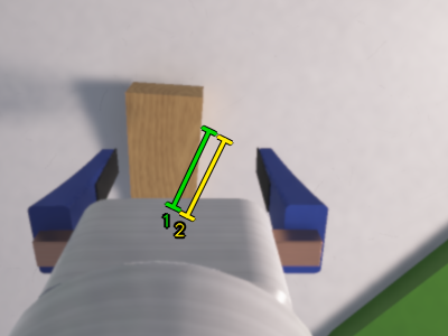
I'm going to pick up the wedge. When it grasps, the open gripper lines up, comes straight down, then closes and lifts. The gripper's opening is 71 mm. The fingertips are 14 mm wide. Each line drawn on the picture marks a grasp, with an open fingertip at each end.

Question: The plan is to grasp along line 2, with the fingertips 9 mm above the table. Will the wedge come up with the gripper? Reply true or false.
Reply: false
